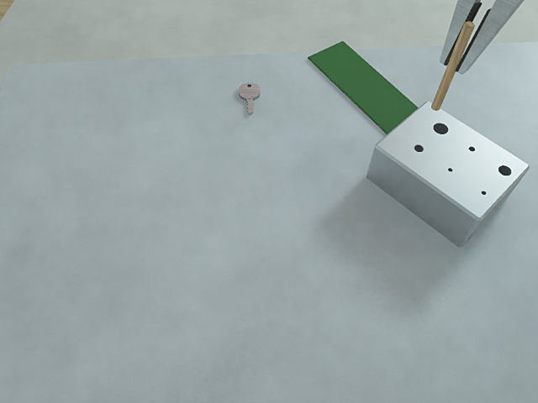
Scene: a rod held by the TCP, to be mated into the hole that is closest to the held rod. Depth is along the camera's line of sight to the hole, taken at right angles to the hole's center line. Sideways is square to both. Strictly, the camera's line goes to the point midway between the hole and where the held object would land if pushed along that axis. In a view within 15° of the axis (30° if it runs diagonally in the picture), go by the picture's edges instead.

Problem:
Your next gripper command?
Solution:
It's lined up and straight, so guide it straight in.
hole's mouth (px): (418, 148)
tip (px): (435, 108)
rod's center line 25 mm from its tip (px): (446, 81)
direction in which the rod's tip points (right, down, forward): [-0.01, 0.54, 0.84]
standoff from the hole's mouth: 44.4 mm
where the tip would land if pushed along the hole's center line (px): (418, 148)
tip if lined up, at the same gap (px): (435, 108)
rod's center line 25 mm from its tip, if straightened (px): (446, 81)
